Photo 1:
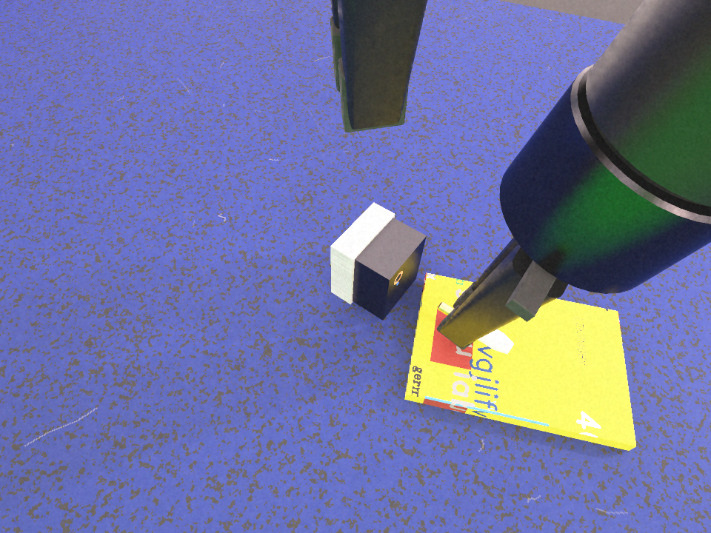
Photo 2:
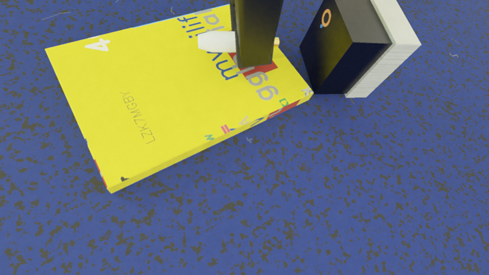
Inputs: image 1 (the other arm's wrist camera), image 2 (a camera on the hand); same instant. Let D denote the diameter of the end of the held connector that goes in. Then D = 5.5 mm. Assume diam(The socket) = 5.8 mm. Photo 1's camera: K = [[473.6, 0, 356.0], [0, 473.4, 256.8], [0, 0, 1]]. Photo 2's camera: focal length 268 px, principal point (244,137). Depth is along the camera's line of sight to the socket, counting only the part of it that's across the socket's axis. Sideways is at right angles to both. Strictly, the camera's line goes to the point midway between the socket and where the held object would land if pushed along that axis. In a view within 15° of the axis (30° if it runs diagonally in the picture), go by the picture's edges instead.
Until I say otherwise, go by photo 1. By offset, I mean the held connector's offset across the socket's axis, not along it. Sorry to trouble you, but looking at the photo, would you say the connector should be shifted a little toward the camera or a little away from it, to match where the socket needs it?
toward
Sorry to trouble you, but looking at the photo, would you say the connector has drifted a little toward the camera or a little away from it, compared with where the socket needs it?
away
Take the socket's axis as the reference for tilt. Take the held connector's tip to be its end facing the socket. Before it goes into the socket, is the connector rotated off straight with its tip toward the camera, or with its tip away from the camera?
It's rotated with its tip toward the camera.
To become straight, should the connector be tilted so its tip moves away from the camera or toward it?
It should be tilted so its tip moves away from the camera.
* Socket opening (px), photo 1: (398,277)
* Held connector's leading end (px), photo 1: (439,305)
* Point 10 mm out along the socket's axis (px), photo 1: (413,286)
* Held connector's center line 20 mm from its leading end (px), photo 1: (469,323)
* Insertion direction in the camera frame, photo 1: [-0.81, -0.48, 0.33]
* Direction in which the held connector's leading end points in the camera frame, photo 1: [-0.81, -0.50, 0.30]
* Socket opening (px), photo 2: (326,18)
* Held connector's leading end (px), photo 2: (278,42)
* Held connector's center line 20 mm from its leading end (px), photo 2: (245,42)
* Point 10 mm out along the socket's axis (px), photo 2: (310,17)
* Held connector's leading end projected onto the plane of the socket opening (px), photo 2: (319,43)
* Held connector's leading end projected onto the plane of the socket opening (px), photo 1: (402,282)
